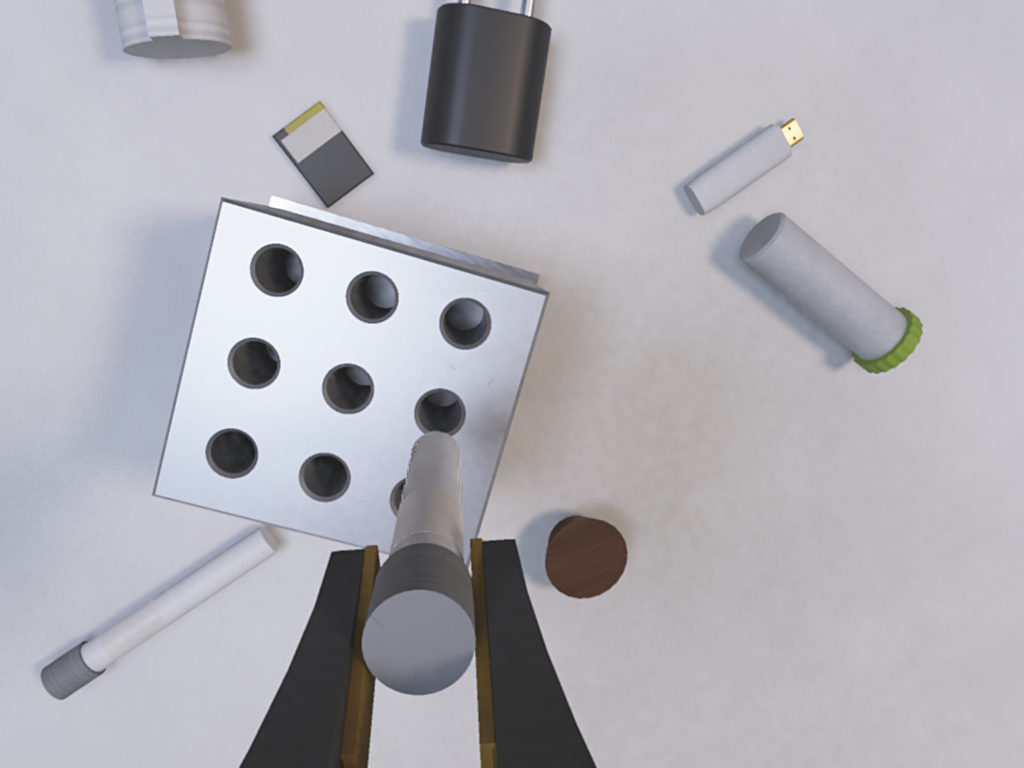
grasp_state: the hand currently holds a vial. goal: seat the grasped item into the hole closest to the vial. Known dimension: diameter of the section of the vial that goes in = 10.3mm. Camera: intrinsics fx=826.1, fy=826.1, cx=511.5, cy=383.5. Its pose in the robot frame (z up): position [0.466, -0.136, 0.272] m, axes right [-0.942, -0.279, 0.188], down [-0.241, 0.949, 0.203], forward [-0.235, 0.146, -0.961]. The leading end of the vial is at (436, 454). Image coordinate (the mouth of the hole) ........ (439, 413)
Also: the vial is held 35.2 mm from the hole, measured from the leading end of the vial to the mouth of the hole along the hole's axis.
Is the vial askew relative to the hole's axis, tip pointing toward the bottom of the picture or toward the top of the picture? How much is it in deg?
0°
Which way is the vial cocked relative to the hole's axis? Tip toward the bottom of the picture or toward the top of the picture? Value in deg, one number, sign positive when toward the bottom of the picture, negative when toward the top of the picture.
0
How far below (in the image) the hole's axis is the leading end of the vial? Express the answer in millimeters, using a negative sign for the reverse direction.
1.2
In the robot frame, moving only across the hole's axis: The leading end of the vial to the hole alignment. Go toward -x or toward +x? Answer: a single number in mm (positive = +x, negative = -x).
0.3
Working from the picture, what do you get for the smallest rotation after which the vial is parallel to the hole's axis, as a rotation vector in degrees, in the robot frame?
[0, 0, 0]
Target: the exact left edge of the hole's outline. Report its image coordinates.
(418, 414)
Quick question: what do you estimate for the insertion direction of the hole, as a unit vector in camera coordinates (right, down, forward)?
[-0.06, -0.17, 0.98]
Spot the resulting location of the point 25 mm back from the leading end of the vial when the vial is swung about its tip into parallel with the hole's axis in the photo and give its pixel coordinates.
(432, 490)
